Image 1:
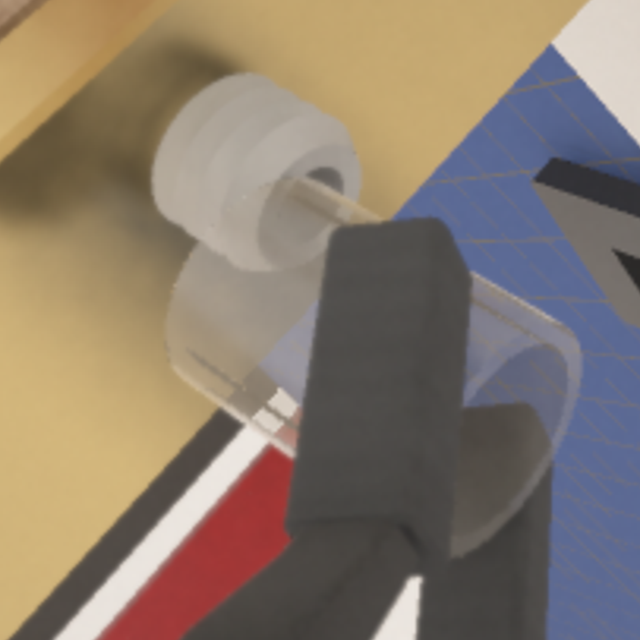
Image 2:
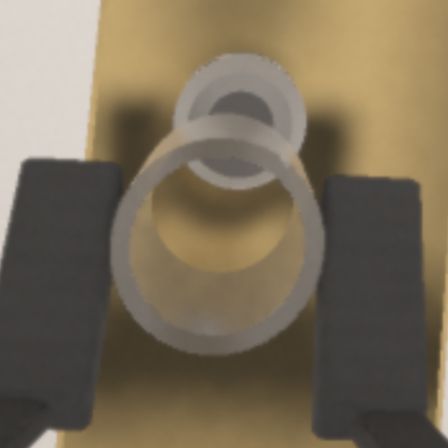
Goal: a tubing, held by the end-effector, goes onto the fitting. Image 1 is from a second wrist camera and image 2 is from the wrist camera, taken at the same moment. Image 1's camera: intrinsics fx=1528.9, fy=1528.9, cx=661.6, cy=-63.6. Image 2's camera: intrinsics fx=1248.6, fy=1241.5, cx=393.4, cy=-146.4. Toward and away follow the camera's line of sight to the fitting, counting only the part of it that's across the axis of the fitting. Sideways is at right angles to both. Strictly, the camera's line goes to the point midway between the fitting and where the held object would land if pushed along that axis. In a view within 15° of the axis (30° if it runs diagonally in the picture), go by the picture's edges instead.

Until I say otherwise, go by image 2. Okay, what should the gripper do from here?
Shift the tubing 0.0019 m right and 0.0086 m up in the image. Then slide it straight on.
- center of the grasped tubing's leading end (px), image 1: [257, 281]
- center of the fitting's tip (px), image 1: [311, 206]
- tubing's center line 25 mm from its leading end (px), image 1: [463, 415]
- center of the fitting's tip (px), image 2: [240, 125]
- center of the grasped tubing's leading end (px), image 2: [223, 200]
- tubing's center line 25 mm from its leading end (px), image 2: [219, 237]
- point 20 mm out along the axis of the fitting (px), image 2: [239, 146]
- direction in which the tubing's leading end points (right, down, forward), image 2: [-0.12, 0.13, 0.99]
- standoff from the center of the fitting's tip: 0.0024 m
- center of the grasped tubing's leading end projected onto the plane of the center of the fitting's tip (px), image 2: [223, 196]
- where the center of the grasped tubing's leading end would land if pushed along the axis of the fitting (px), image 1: [239, 269]
